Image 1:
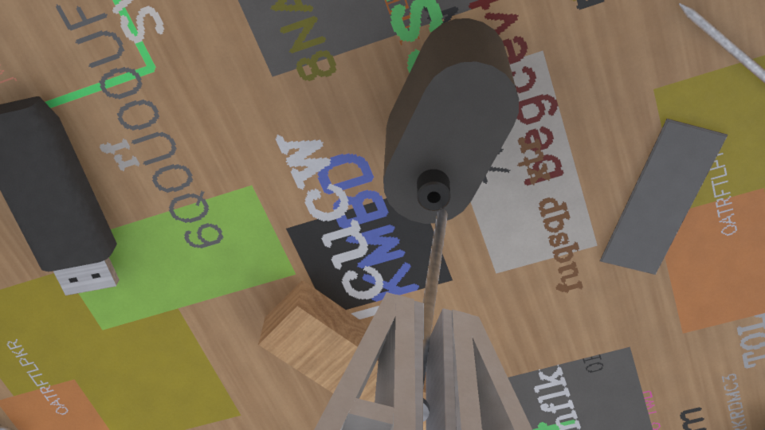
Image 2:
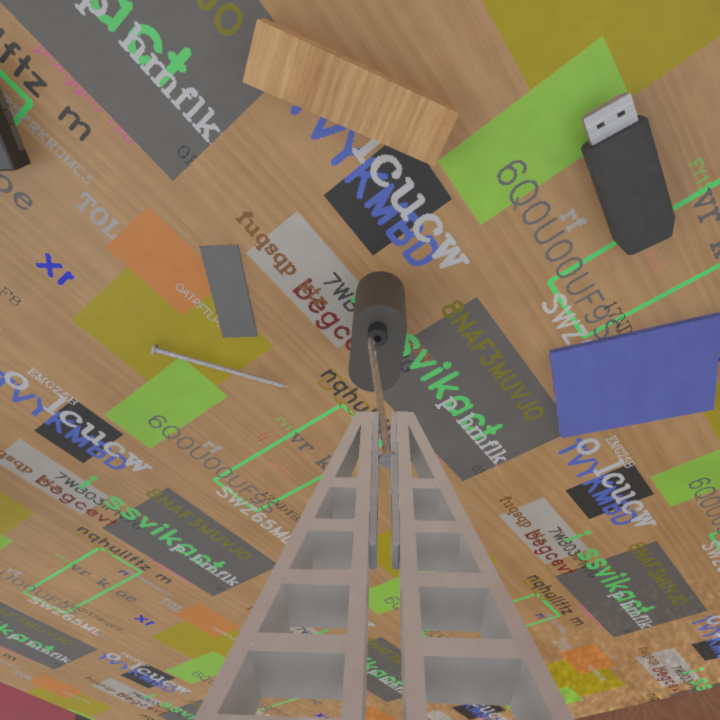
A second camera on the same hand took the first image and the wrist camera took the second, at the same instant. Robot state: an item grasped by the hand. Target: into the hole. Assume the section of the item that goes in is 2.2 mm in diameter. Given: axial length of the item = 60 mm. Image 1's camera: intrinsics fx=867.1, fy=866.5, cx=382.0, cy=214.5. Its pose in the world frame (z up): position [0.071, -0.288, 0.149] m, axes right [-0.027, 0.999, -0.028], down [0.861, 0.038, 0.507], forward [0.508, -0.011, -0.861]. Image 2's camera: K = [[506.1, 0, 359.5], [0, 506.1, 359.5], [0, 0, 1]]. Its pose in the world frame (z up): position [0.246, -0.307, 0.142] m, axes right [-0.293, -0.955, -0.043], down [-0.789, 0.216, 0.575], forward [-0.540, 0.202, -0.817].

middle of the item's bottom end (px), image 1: (443, 206)
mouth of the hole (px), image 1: (433, 197)
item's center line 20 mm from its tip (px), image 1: (435, 260)
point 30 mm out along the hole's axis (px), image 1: (437, 282)
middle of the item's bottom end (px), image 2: (370, 335)
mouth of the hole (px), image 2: (377, 338)
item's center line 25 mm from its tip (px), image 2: (376, 378)
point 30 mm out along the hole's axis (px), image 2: (376, 394)
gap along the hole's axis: 0.2 mm
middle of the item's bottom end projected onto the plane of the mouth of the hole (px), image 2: (370, 335)
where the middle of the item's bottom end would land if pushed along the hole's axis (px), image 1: (443, 206)
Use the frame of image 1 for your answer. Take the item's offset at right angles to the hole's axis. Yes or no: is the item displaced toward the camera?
No
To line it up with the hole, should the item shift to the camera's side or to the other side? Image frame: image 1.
the camera's side
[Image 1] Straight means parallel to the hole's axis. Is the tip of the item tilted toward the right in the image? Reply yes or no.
yes
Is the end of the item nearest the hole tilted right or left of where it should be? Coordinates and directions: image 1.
right
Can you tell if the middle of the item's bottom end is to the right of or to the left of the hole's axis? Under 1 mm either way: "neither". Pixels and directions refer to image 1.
right
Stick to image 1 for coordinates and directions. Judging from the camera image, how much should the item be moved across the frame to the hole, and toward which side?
1.8 mm toward the left
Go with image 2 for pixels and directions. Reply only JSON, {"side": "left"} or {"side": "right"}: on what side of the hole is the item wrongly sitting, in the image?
{"side": "left"}
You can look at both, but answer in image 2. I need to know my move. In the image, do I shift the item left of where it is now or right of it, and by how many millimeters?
Right of it, 2.6 mm
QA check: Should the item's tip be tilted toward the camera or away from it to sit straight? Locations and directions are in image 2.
The tip should be tilted 2.1° toward the camera.
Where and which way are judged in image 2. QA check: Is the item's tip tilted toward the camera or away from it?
The tip is tilted 2.1° away from the camera.
